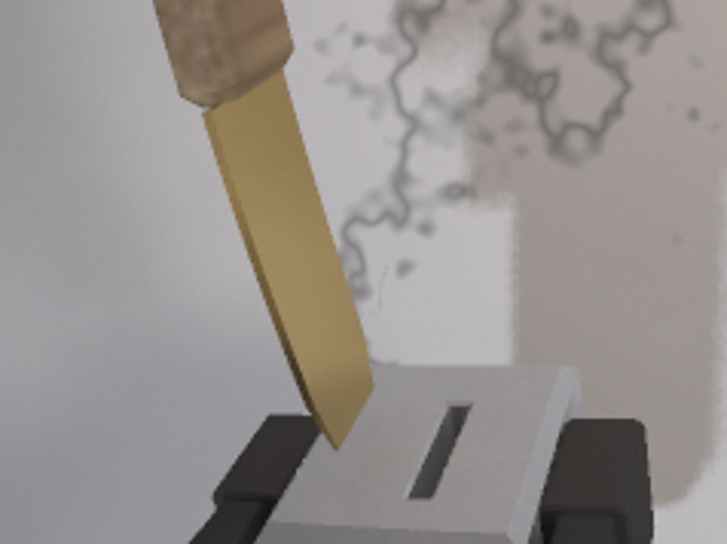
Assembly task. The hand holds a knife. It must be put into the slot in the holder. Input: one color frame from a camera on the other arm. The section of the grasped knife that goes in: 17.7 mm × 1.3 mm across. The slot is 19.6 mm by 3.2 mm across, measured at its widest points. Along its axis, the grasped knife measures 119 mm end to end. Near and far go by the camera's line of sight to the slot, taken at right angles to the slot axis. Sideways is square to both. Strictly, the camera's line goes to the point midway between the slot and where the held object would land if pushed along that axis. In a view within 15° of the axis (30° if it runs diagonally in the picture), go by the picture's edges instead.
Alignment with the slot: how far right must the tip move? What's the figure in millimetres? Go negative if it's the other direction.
10
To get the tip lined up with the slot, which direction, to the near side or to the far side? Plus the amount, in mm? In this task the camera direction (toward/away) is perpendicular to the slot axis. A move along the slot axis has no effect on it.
7 mm to the near side
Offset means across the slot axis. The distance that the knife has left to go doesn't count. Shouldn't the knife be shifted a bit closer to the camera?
Yes
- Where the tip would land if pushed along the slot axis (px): (360, 437)
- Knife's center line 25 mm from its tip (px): (293, 245)
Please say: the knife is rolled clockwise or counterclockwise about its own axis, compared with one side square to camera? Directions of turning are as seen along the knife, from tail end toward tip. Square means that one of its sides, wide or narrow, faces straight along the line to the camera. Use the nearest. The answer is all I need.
Clockwise
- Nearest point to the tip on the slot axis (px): (435, 428)
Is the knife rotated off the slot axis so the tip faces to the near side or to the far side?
Near side
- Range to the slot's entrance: 12.7 cm
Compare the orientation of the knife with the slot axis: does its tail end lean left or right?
Left
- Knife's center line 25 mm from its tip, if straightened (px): (311, 243)
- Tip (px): (355, 417)
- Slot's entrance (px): (439, 447)
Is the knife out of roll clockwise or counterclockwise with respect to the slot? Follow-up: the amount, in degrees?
0.0°
